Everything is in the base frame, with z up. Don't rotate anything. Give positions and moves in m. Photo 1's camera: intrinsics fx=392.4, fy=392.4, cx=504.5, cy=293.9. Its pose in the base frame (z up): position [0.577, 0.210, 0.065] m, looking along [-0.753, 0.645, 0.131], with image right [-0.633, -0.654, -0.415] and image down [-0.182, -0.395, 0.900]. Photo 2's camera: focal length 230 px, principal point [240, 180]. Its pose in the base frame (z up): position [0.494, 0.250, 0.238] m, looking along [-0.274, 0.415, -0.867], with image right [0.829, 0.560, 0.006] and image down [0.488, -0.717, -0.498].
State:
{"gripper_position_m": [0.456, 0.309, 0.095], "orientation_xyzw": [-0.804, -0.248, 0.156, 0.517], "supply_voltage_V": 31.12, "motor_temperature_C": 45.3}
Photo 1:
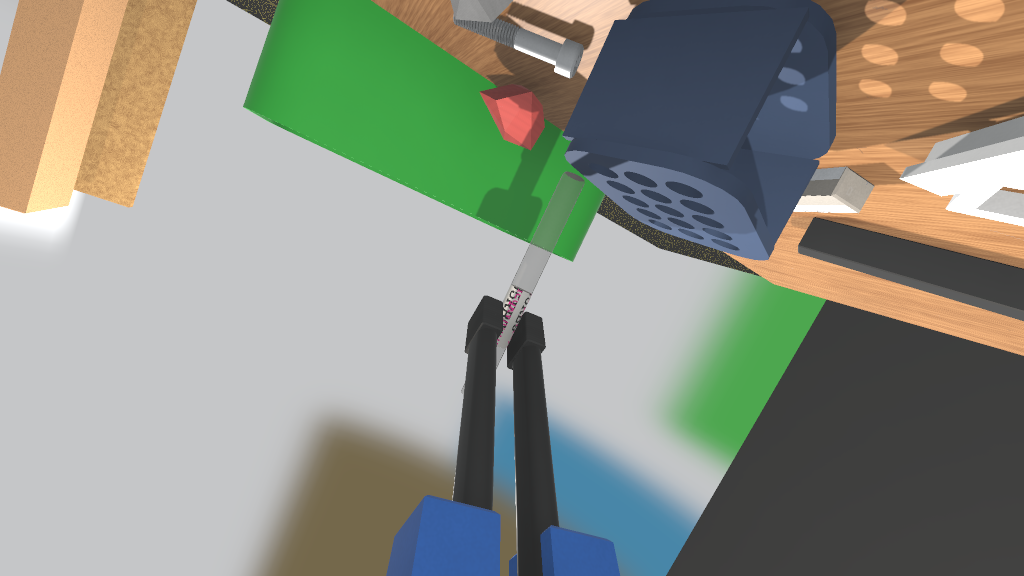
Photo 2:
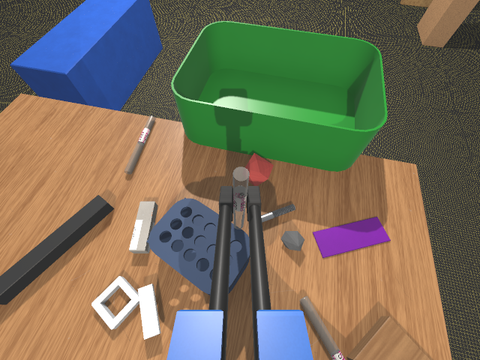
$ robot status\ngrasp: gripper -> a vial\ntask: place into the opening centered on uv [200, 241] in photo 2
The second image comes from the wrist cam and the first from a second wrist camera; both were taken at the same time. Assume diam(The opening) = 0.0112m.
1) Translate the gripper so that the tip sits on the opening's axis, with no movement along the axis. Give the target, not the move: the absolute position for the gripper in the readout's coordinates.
[0.436, 0.278, 0.095]
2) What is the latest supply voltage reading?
31.12 V
